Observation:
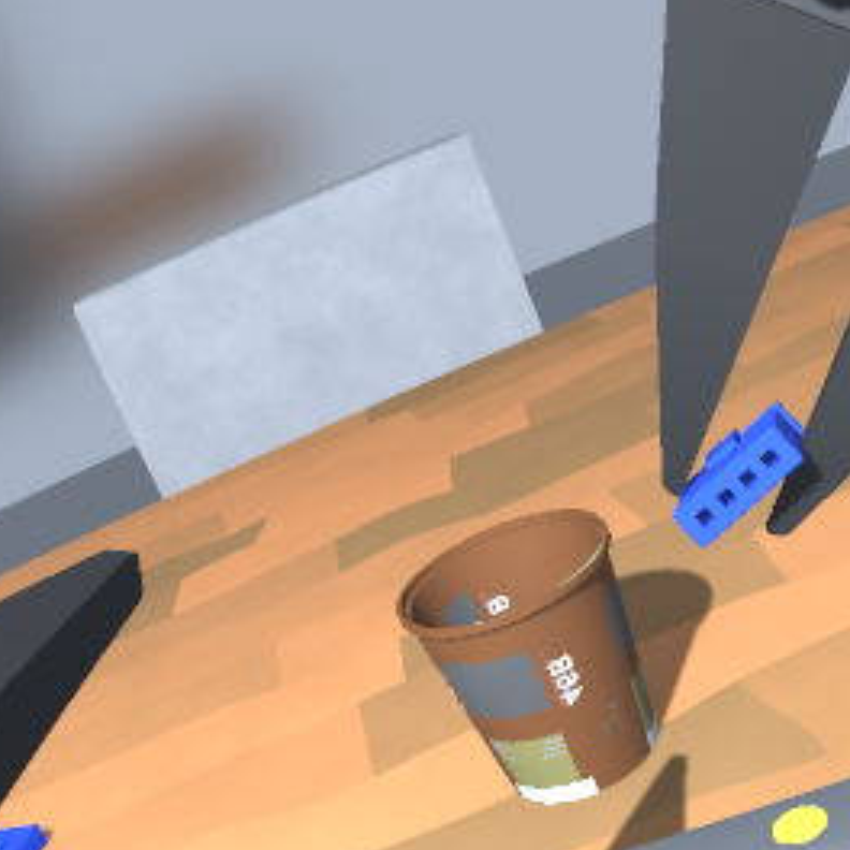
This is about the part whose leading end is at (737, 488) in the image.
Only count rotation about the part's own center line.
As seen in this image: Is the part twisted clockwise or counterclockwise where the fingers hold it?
Clockwise
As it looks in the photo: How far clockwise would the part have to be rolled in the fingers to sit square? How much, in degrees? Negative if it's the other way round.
-25
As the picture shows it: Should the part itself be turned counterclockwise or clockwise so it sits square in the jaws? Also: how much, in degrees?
25 degrees counterclockwise
